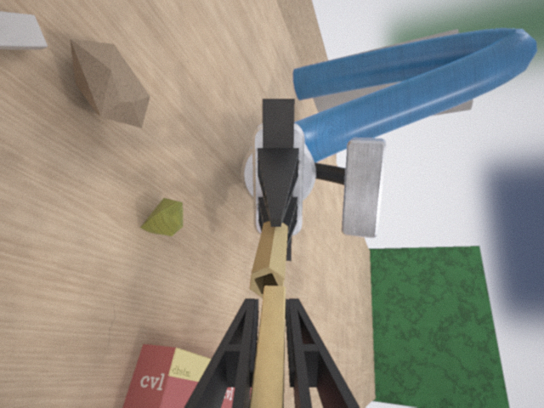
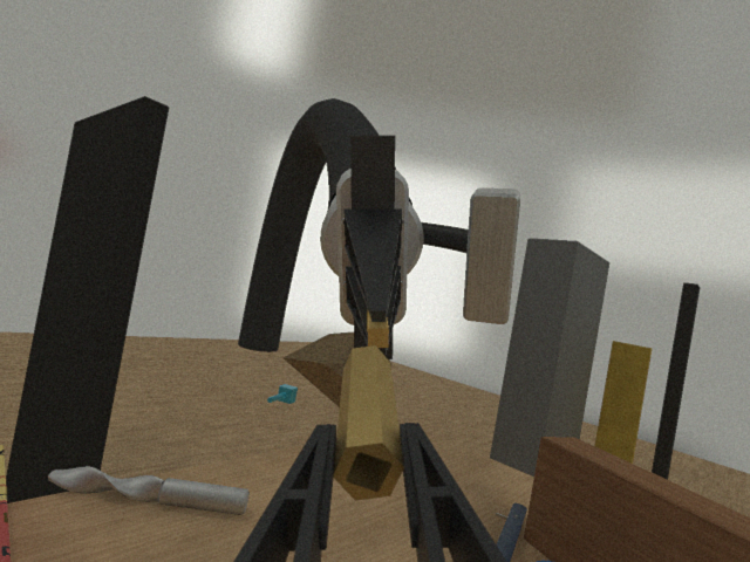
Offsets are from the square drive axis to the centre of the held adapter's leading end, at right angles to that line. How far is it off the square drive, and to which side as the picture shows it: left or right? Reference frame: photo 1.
2.9 mm to the left

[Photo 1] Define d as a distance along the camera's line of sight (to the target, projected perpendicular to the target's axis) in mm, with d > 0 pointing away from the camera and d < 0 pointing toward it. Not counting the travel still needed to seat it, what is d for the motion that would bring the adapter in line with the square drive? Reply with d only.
-3.8
